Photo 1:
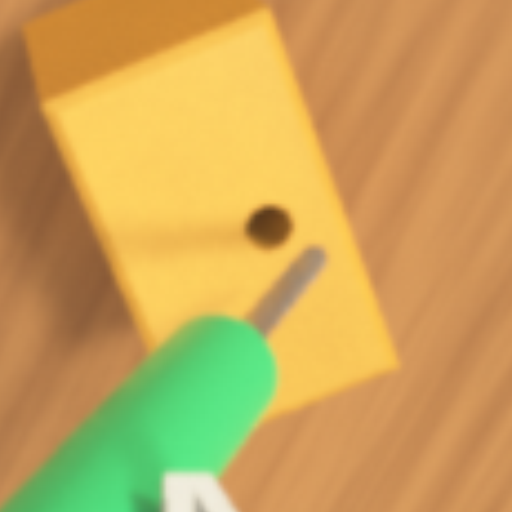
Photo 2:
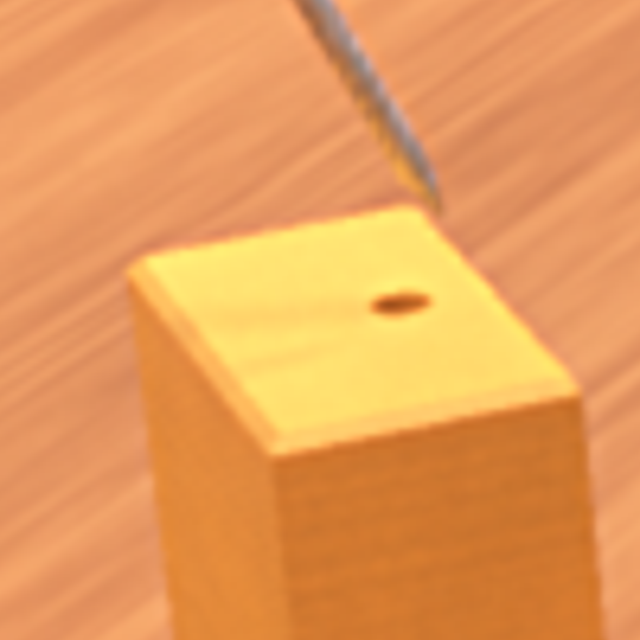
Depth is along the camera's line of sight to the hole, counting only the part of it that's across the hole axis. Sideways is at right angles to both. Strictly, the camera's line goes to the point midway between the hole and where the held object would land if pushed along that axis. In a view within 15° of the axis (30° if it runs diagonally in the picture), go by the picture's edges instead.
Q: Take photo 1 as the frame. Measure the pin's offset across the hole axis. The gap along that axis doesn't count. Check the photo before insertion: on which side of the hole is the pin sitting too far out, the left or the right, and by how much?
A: The right, 4 mm
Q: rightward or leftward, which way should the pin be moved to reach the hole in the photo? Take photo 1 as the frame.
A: leftward
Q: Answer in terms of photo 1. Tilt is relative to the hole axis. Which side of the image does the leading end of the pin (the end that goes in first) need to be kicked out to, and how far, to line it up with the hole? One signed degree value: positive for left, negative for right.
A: 19°
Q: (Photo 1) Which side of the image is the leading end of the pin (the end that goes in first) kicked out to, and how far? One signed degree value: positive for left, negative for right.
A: -19°
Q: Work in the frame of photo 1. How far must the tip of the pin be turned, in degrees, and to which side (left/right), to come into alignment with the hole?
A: 19 degrees, left
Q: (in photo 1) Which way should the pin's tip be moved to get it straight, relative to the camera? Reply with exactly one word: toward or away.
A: toward
